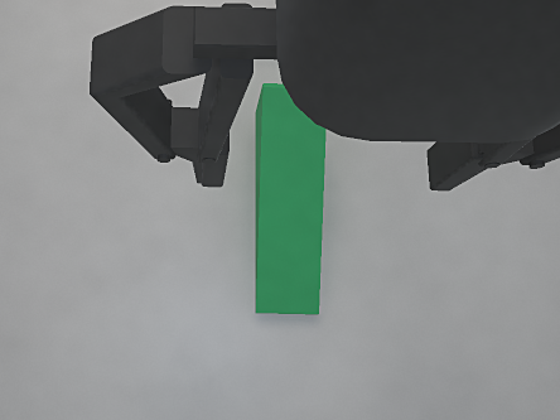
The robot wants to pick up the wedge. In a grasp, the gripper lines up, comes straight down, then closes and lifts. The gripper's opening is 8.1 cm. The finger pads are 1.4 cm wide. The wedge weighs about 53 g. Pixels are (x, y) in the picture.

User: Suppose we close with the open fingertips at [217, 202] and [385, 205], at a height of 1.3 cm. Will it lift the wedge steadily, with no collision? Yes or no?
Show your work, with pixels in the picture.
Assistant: Way in: clear.
The fingers overlap it by 0.7 cm from their tips.
Width at the pads: 3.0 cm
Once gripped, the pads press on it head-on.
Weight: about 53 g
Center of mass: [288, 175], 1.5 cm horizontally from the middle of where it's gripped
The pads can hold that.
Answer: Yes
